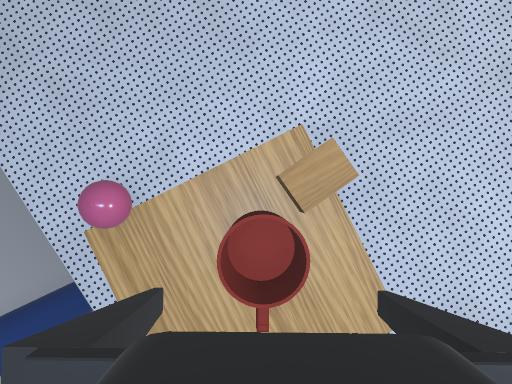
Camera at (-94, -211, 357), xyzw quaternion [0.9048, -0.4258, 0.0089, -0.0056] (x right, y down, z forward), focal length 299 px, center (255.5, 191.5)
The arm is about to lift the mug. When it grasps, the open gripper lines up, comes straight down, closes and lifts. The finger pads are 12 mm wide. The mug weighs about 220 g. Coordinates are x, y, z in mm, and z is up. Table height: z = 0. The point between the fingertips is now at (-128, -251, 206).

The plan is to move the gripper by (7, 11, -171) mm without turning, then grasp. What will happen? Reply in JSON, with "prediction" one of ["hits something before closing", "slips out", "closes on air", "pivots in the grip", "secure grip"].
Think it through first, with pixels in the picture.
Open fingertips: (206, 233) and (307, 234)
Their height above the table: 35 mm
Way in: clear.
The fingers overlap it by 47 mm from their tips.
Width at the pads: 82 mm
Once gripped, the pads press on it about 20° from head-on.
Weight: about 220 g
Center of mass: (261, 257), 25 mm horizontally from the middle of where it's gripped
The pads can hold that.
Answer: {"prediction": "secure grip"}
